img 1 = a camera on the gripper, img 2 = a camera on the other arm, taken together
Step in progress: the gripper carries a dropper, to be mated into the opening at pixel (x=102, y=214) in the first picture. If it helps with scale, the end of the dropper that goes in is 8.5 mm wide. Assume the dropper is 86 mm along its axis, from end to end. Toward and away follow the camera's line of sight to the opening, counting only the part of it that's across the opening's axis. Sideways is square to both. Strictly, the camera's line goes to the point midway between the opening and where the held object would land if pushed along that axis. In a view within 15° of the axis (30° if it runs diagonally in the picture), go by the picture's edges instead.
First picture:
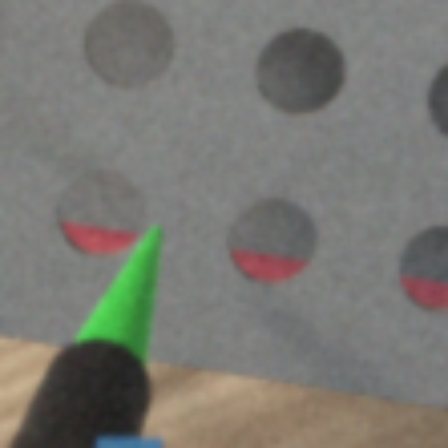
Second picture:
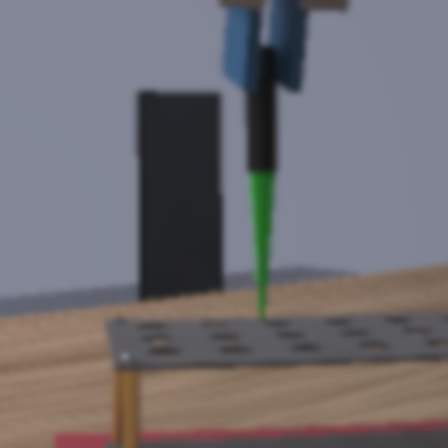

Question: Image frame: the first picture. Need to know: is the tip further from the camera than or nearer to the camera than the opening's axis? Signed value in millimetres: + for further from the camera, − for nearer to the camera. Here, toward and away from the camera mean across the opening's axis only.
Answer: -3.9
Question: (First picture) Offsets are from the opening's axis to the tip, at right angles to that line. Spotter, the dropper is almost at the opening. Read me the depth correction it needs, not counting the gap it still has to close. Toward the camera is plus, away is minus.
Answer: -3.9 mm
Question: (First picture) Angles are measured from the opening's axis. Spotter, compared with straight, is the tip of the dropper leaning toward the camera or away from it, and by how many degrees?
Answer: Away from the camera, 1.5°
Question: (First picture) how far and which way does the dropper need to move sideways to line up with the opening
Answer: 7.4 mm left
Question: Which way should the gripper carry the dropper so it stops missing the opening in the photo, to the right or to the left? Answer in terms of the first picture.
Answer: It should carry it to the left.
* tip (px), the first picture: x=157, y=232
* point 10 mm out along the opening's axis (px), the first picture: x=88, y=240
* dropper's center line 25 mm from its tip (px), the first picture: x=129, y=304
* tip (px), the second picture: x=261, y=321
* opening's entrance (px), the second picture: x=237, y=349
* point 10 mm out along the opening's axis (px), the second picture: x=237, y=318
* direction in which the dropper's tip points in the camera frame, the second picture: [0.02, 1.00, 0.06]
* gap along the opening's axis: 8.5 mm
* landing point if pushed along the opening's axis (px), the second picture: x=261, y=347
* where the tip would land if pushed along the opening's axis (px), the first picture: x=165, y=210
